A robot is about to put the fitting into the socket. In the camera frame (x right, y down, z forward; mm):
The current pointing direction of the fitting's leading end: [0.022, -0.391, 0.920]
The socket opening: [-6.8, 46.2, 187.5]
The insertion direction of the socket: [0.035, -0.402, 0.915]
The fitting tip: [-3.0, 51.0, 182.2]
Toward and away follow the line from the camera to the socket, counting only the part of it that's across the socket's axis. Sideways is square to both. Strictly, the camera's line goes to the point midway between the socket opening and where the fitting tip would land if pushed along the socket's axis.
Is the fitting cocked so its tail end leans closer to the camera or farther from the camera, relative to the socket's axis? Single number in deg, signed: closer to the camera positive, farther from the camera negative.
1

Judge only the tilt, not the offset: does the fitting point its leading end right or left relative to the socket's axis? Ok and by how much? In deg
Left, 1°

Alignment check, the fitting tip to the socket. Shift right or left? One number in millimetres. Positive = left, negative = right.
4.2

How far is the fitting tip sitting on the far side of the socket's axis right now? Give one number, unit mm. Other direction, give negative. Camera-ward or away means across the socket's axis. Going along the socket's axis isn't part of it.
1.9
